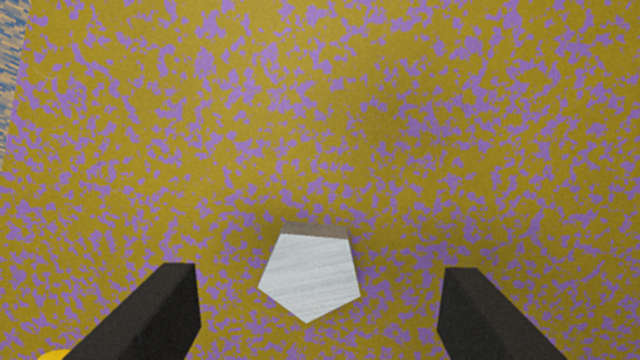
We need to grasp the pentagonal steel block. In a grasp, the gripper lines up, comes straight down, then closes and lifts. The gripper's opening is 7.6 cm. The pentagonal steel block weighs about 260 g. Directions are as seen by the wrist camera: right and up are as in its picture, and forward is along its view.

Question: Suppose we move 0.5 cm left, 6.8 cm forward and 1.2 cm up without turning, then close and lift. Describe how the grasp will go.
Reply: It's held firmly, and lifts cleanly.
